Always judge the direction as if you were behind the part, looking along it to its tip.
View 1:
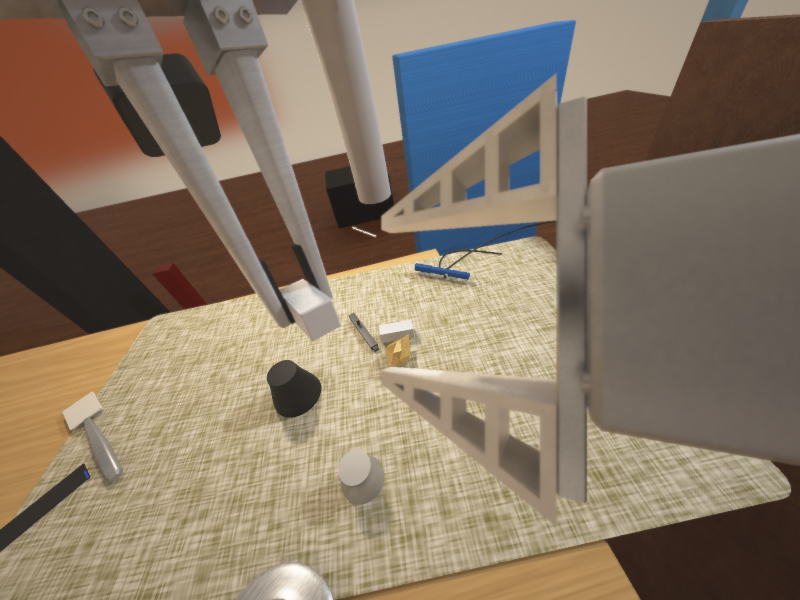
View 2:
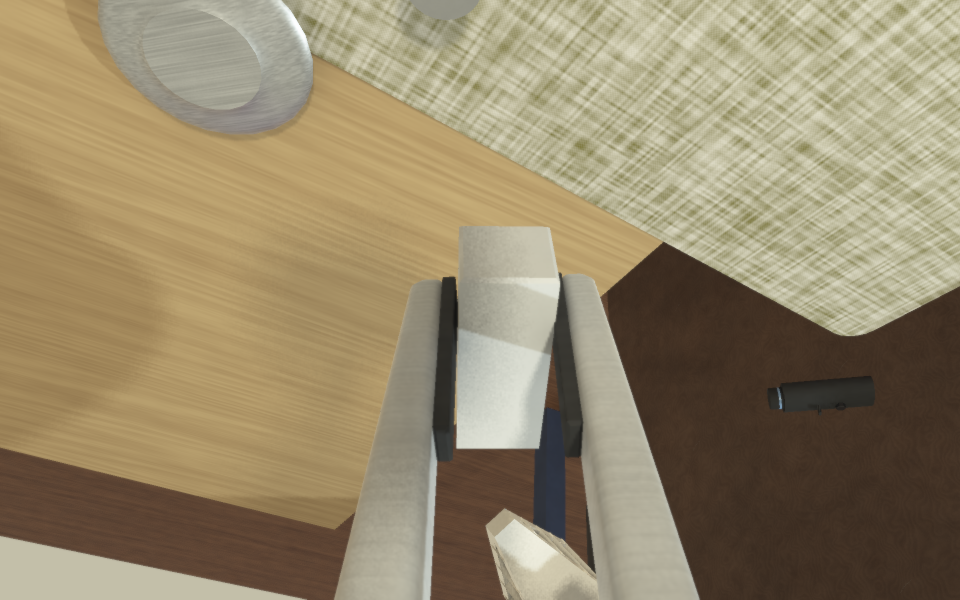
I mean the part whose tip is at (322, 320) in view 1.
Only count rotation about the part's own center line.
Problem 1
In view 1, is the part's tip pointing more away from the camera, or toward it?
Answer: toward
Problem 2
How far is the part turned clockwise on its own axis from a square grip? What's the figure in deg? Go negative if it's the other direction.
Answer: -2
